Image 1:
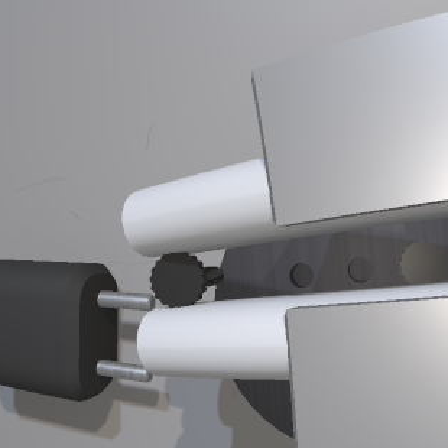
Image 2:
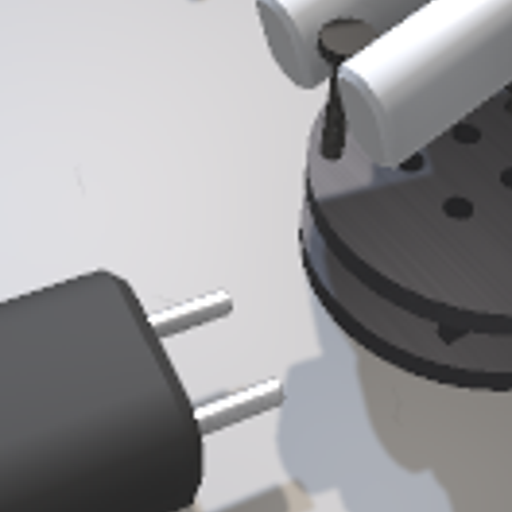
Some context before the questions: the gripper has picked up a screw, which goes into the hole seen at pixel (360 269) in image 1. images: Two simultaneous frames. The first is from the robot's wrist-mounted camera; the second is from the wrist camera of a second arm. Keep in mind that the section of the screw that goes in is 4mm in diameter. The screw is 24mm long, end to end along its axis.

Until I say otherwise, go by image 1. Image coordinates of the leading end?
(215, 275)

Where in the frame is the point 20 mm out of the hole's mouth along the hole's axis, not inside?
(356, 272)

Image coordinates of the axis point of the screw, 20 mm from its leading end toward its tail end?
(184, 279)

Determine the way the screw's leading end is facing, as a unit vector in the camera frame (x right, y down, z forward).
[0.37, -0.05, 0.93]

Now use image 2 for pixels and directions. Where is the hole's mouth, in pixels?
(466, 133)

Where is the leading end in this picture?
(331, 153)

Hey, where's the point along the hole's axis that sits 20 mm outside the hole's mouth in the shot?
(484, 49)

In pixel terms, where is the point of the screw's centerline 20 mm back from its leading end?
(346, 59)

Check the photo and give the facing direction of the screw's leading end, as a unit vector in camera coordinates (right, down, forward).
[-0.13, 0.73, 0.67]

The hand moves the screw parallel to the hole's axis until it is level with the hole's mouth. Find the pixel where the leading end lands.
(326, 192)

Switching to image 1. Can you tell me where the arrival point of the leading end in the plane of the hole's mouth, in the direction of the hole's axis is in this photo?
(227, 274)

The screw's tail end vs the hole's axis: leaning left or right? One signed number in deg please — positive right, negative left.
3

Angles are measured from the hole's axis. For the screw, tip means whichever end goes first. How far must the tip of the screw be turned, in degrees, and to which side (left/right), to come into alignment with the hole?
3 degrees, right

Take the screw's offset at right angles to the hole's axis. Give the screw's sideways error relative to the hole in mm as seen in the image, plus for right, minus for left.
-29.9 mm

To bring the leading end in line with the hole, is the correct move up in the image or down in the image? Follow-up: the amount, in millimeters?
Up, 1.6 mm

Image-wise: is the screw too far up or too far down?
Too far down
